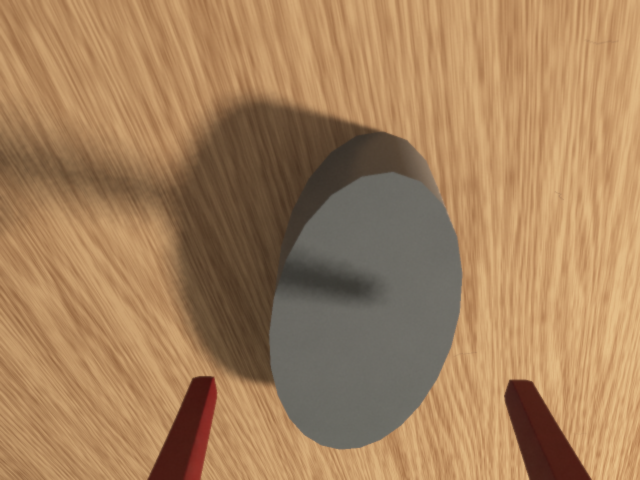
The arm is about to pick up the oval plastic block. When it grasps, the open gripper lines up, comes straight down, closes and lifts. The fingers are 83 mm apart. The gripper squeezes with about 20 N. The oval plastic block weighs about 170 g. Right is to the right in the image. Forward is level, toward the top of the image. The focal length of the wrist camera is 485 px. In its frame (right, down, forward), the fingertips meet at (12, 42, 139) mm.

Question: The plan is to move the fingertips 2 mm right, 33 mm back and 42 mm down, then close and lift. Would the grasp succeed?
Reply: Yes.

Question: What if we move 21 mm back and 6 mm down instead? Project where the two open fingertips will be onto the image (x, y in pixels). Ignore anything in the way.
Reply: (227, 413) and (486, 415)

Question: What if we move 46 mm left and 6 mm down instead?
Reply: (67, 367) and (345, 369)

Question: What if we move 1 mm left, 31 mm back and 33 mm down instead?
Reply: (239, 368) and (459, 370)
